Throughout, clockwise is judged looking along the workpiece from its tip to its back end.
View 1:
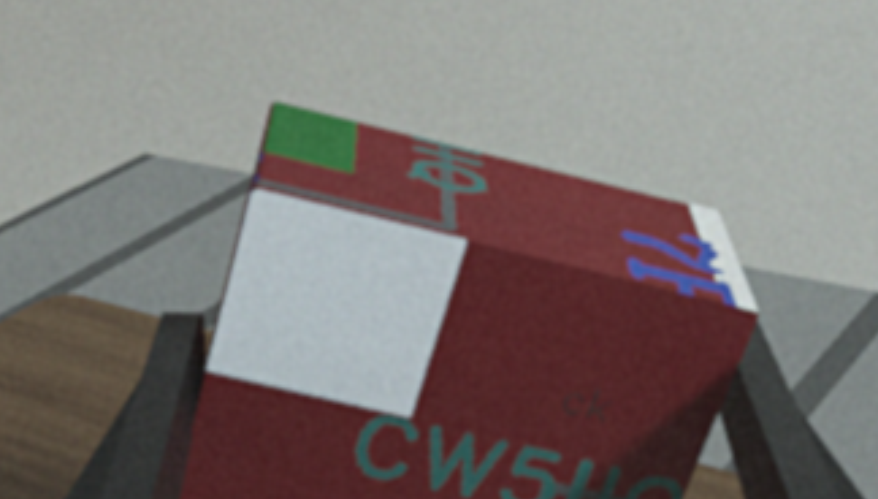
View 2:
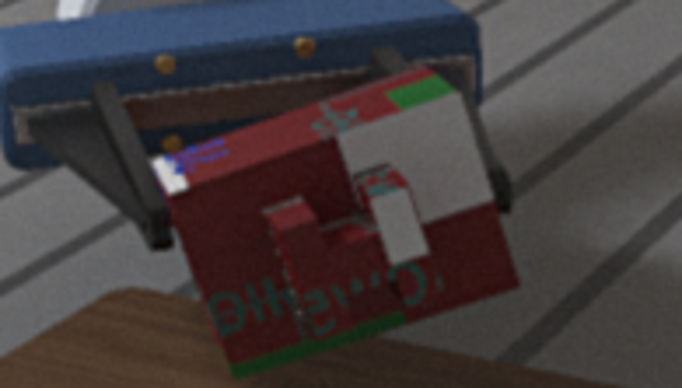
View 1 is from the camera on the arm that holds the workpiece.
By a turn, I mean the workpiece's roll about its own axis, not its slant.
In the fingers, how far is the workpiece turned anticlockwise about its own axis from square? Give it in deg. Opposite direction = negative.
14.3

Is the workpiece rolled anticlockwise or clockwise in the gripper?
Anticlockwise
